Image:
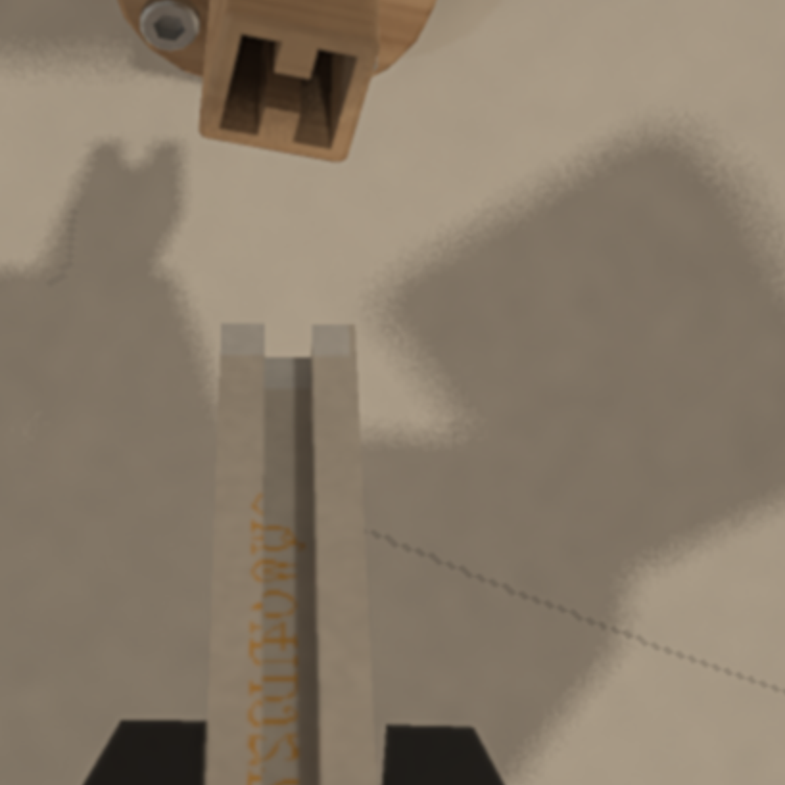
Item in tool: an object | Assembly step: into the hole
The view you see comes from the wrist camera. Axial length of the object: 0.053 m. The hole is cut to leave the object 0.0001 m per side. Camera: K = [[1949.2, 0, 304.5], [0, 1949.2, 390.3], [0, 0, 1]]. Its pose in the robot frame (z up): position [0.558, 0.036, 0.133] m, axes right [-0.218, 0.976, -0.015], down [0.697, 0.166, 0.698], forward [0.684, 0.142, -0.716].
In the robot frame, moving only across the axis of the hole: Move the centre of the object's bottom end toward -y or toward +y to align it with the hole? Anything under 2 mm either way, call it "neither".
neither

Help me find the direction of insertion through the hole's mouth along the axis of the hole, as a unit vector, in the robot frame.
[0.00, 0.00, -1.00]

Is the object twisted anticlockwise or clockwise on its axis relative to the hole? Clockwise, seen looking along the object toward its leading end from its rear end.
Anticlockwise

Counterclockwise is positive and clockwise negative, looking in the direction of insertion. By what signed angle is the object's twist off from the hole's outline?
+12°

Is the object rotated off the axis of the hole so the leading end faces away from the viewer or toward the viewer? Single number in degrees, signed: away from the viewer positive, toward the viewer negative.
3

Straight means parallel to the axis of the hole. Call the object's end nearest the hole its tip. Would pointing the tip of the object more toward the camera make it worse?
No

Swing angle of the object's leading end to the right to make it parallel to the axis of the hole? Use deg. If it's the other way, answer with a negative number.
1

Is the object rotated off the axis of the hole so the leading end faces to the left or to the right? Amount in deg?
Left, 1 deg

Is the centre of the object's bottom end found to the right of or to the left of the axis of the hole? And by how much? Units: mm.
Right, 0.5 mm

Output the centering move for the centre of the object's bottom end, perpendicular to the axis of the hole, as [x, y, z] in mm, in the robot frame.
[-1.0, -0.7, 0.0]

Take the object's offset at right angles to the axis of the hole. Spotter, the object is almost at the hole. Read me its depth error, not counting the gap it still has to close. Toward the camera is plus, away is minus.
-1.1 mm

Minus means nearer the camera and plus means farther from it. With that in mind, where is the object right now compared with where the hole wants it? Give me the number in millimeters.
+1.1 mm
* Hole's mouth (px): (287, 93)
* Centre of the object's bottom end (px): (287, 370)
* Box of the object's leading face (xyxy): [221, 319, 355, 418]
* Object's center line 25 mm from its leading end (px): (289, 742)
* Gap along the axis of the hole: 23.7 mm
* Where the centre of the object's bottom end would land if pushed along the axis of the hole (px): (295, 108)
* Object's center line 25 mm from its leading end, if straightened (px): (275, 758)
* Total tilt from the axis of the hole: 3 deg
